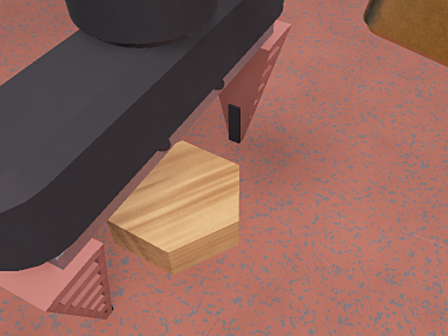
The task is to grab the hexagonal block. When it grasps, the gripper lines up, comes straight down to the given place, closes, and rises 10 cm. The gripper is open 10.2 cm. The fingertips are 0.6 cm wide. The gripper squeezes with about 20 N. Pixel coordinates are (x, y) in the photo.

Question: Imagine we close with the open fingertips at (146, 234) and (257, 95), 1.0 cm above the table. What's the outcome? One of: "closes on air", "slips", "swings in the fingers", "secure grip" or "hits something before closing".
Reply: hits something before closing
